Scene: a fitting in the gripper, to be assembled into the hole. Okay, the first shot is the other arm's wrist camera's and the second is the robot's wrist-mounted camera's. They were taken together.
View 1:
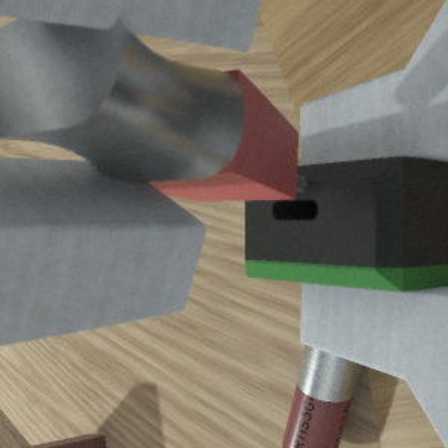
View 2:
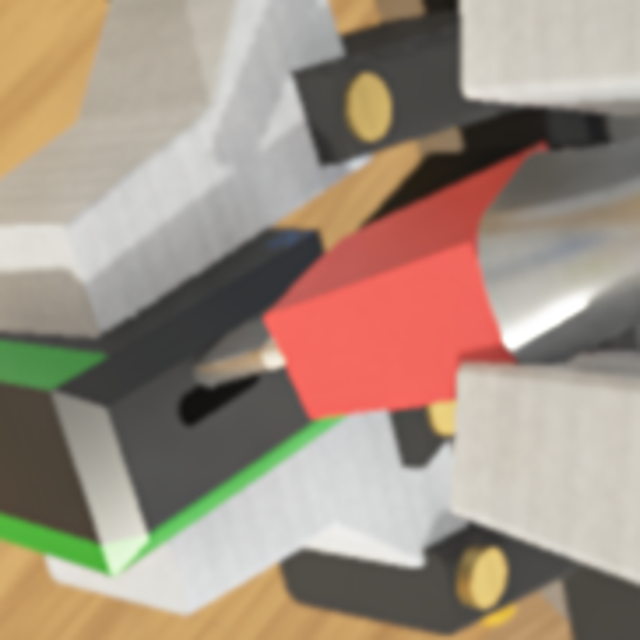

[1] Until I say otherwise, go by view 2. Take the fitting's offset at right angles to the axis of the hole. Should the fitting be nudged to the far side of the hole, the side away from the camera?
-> Yes

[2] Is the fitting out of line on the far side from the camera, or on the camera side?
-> On the camera side, 1.6 mm.

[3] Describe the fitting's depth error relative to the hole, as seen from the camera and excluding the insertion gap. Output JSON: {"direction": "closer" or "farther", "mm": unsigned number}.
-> {"direction": "closer", "mm": 1.6}

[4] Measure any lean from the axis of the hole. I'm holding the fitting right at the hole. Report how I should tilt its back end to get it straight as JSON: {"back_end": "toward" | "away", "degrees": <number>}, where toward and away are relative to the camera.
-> {"back_end": "toward", "degrees": 11}

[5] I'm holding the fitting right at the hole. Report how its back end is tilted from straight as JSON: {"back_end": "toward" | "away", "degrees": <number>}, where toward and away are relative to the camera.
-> {"back_end": "away", "degrees": 11}

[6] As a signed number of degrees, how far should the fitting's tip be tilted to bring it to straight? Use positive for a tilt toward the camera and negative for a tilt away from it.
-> -11°

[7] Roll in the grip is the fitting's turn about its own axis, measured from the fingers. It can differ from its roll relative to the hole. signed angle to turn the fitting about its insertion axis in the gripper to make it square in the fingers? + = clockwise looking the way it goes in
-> +24°

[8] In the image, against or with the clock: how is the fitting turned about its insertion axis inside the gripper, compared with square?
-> against the clock

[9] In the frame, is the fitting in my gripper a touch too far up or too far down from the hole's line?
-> up

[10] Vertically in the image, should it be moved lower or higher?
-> Lower

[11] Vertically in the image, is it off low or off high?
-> High

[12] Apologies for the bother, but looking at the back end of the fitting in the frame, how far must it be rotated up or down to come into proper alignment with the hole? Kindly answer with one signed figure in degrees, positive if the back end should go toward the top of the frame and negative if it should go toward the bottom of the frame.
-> -19°

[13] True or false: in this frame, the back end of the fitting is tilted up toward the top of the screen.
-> True
